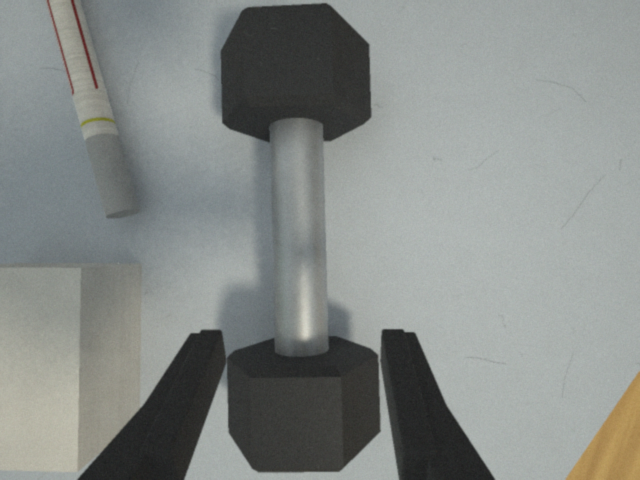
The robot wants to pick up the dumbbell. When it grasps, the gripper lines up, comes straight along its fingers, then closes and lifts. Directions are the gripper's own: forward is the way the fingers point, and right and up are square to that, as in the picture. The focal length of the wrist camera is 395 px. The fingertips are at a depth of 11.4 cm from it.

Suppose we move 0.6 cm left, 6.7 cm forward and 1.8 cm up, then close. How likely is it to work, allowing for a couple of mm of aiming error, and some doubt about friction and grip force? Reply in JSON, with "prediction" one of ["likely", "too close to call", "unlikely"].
{"prediction": "unlikely"}
